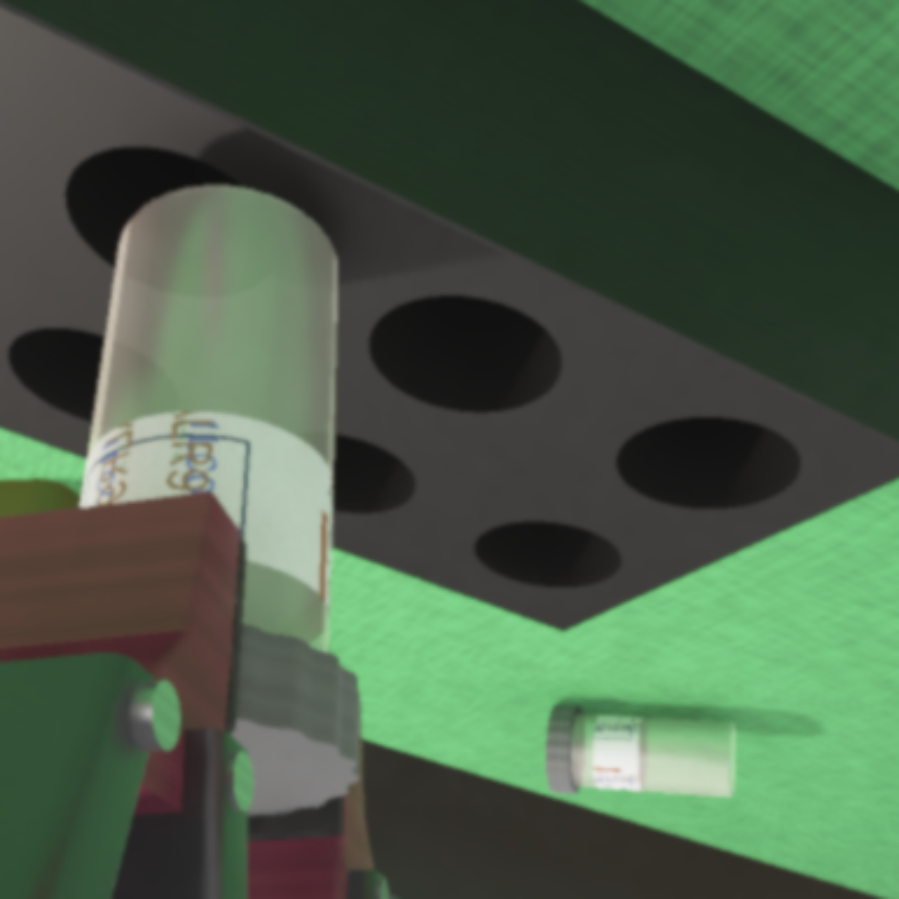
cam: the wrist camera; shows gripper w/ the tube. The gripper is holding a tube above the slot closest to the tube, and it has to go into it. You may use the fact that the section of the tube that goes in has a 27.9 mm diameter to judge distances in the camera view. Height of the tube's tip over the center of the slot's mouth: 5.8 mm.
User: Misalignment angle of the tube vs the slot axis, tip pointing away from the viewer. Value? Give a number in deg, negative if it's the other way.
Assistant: +5
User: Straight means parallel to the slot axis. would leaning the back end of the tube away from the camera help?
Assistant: yes
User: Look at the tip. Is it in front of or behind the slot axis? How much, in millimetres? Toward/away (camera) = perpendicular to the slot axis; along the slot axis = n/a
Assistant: 4.7 mm in front
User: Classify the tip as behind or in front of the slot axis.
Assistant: in front
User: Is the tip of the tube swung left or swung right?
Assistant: It's swung left.
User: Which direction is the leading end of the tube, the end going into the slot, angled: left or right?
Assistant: left
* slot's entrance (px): [172, 228]
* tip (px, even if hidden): [230, 262]
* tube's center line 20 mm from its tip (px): [219, 387]
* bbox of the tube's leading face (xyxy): [132, 189, 327, 324]
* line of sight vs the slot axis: 52 degrees
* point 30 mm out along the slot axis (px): [113, 416]
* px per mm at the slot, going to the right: 7.7
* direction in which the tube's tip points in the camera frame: [0.00, -0.88, 0.47]
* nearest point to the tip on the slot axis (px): [161, 261]
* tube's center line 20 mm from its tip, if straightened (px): [194, 390]
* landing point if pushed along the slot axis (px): [239, 227]
